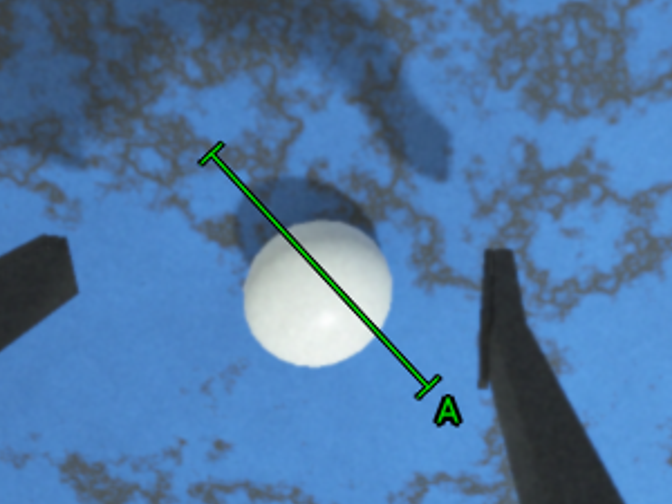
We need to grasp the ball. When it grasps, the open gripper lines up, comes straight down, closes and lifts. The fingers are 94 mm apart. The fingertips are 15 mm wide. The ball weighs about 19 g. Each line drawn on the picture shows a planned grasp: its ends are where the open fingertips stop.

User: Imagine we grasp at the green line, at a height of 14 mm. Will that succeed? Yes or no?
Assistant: Yes
